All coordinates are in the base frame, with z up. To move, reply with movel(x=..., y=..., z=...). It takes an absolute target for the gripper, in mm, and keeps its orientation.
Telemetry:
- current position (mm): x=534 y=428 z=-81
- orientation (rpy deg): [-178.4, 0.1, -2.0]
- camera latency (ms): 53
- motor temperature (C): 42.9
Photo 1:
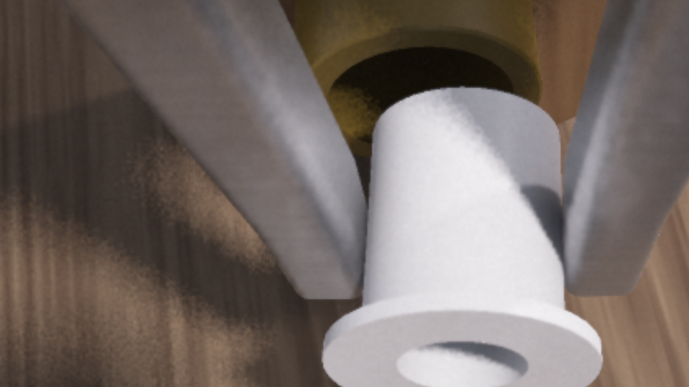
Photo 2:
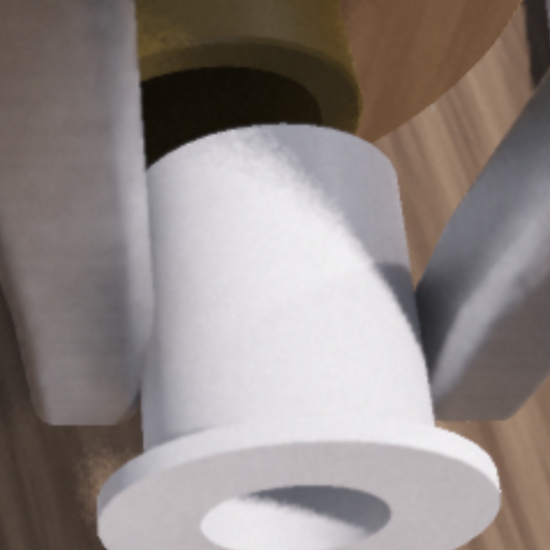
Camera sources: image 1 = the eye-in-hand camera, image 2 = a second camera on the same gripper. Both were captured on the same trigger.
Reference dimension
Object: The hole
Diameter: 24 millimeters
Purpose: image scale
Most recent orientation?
[-178.4, 0.1, -2.0]
